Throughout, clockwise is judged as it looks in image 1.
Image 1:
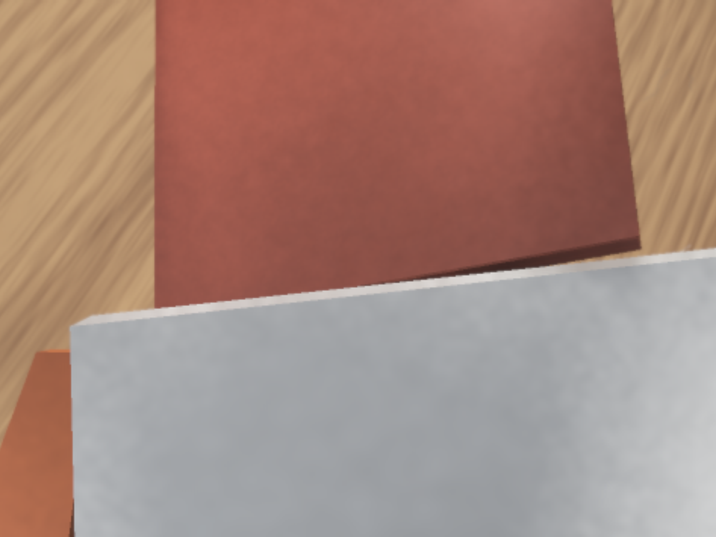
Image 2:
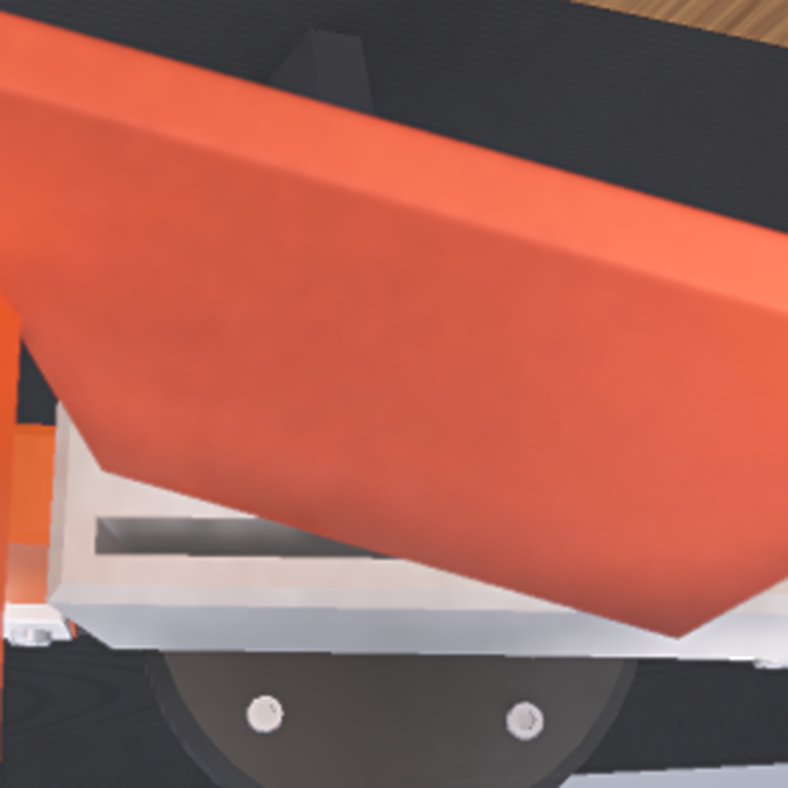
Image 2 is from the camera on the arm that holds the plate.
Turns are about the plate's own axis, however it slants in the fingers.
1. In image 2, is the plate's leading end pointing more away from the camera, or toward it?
away
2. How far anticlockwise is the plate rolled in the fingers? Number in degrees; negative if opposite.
+15
